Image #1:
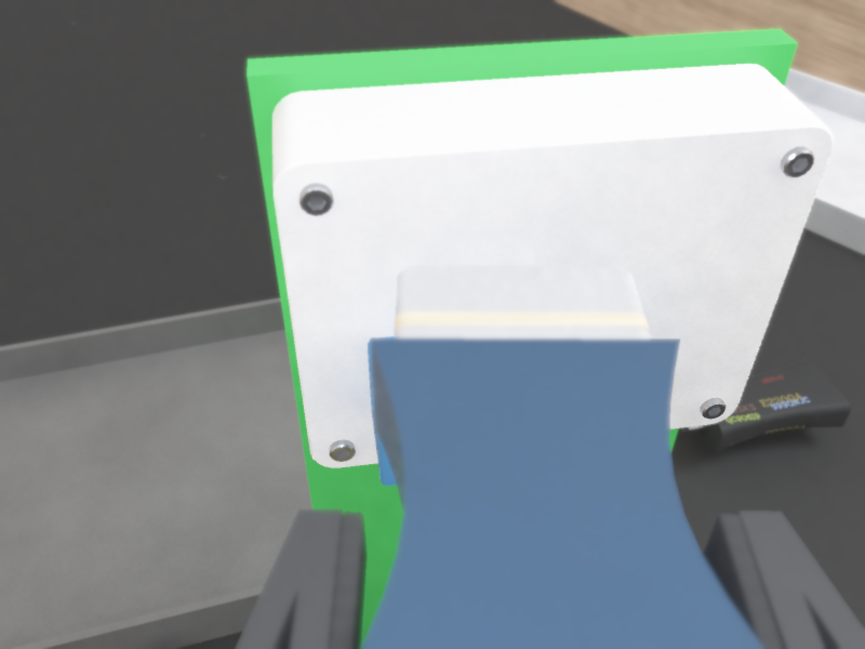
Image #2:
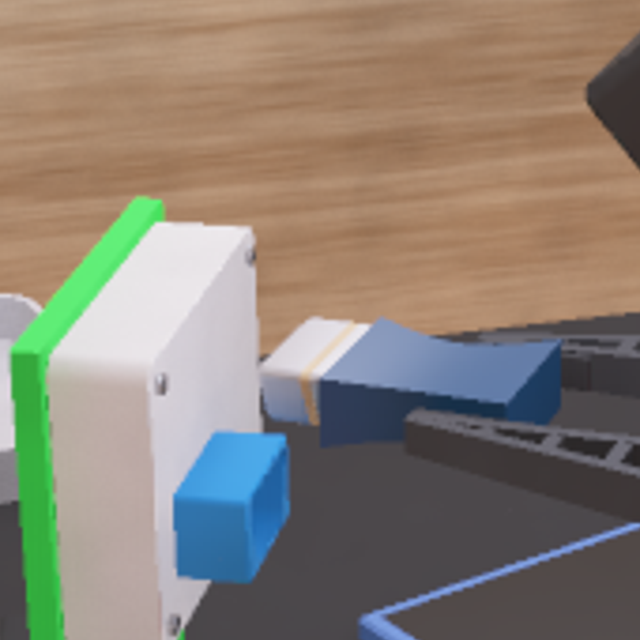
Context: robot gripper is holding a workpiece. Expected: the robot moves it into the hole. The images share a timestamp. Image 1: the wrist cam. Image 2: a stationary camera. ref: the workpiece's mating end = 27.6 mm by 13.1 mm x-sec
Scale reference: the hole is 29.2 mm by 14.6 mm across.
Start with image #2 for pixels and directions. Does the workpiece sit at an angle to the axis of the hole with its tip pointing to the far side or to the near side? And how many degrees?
8 deg to the far side

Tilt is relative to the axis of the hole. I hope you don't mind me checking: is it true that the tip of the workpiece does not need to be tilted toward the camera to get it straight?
No

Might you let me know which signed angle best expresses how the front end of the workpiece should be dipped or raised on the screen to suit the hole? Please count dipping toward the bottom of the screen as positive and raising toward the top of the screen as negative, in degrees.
+4°

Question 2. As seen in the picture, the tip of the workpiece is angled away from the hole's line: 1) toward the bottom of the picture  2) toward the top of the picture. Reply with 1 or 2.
2

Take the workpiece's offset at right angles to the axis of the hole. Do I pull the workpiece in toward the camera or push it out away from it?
Push it out away from the camera, 11.8 mm.
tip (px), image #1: (511, 305)
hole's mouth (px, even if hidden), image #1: (487, 438)
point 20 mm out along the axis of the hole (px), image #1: (517, 553)
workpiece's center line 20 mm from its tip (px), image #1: (524, 429)
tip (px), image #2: (284, 372)
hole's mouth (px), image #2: (268, 508)
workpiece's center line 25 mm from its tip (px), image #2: (405, 388)
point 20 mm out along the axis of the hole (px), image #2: (367, 516)
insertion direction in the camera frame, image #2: [-0.97, -0.07, 0.21]
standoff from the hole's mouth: 4.0 mm
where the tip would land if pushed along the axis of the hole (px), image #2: (264, 370)
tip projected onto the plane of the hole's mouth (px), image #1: (504, 285)

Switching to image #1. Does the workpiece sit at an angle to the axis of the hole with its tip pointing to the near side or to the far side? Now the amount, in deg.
2 deg to the far side
